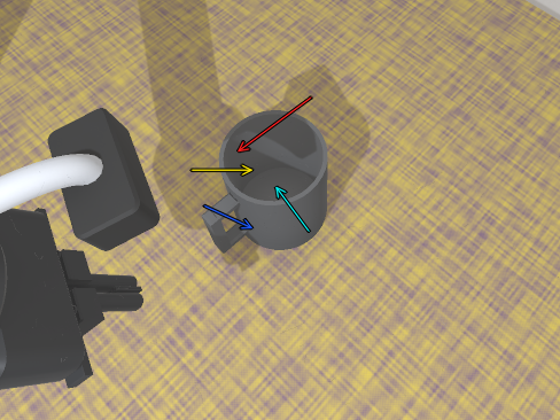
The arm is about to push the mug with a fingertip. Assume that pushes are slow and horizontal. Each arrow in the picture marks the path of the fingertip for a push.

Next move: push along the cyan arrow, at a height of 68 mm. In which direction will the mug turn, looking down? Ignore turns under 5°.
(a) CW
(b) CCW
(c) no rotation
c
